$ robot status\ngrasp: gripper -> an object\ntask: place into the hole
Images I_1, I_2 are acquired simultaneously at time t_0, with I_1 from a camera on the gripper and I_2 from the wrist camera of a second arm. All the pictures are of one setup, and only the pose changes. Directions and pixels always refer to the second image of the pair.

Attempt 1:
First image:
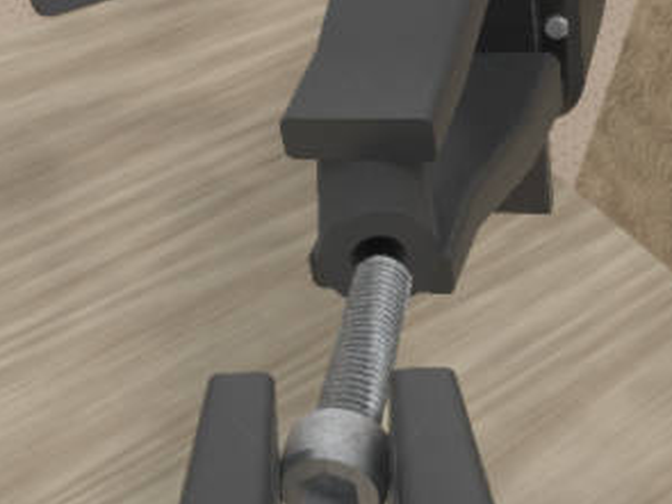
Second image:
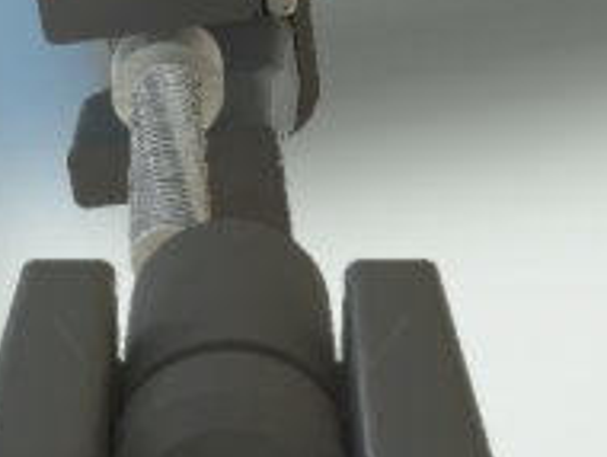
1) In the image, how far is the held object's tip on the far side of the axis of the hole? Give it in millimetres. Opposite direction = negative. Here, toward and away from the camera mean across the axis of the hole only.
0.9
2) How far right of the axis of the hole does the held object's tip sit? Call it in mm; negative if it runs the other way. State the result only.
-5.6
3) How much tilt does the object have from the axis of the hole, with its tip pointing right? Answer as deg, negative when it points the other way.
2.6
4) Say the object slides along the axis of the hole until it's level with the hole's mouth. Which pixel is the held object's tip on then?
(165, 317)

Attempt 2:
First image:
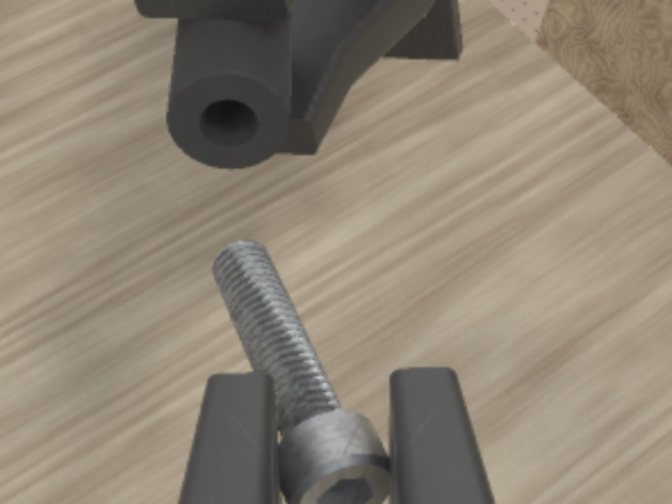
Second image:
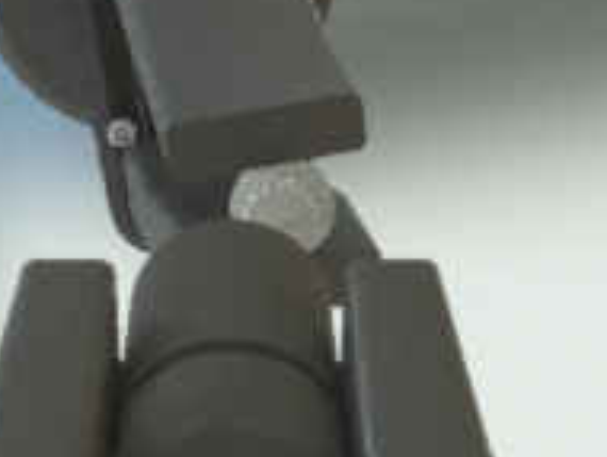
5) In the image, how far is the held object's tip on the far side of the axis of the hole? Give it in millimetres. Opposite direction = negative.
1.4
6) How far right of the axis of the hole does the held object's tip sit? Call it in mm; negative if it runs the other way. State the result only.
5.1
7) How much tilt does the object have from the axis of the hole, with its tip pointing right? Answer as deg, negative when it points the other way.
-1.2
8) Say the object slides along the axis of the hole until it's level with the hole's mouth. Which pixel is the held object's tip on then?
(288, 323)
